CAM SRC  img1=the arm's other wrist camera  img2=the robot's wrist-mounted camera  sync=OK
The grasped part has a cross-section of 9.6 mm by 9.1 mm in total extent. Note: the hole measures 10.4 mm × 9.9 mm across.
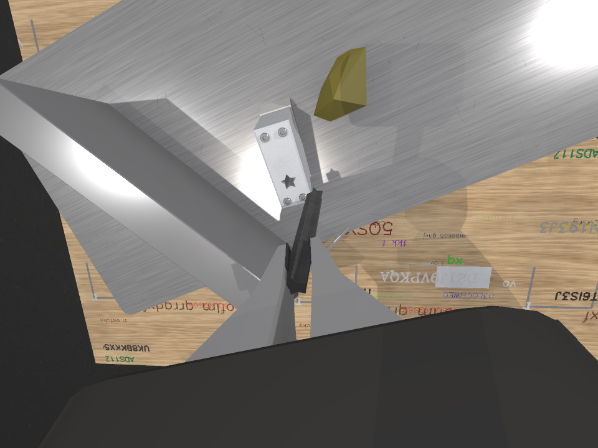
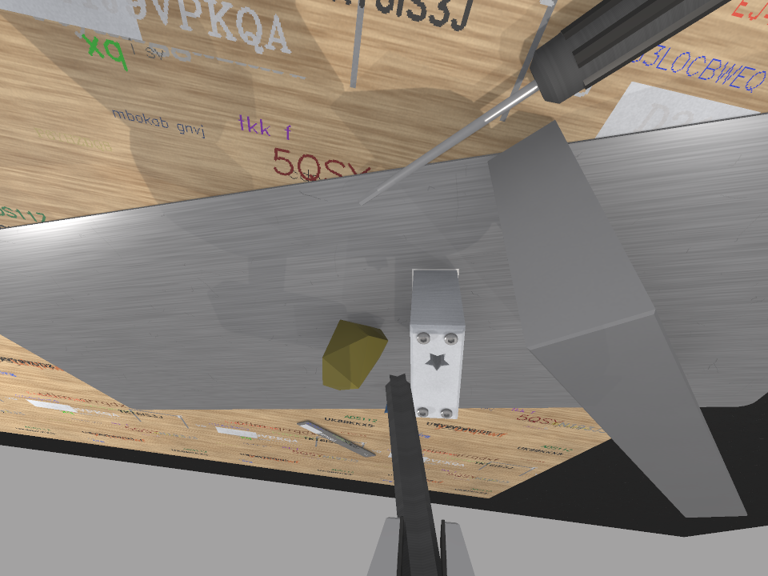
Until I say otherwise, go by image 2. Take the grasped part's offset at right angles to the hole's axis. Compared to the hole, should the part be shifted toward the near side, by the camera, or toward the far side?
Toward the far side, 4.8 mm.
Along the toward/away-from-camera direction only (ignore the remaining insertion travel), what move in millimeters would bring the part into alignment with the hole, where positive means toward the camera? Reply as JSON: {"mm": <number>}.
{"mm": -4.8}
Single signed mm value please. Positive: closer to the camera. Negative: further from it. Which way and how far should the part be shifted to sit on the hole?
-4.8
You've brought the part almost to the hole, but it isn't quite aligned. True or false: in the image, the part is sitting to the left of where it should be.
True
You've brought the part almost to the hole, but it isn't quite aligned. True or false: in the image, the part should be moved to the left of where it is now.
False
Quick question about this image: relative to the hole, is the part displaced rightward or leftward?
It's displaced leftward.
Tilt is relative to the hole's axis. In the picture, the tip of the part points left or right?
left
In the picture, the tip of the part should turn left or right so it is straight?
right
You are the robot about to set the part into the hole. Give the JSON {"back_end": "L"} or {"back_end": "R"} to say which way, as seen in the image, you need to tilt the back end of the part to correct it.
{"back_end": "L"}
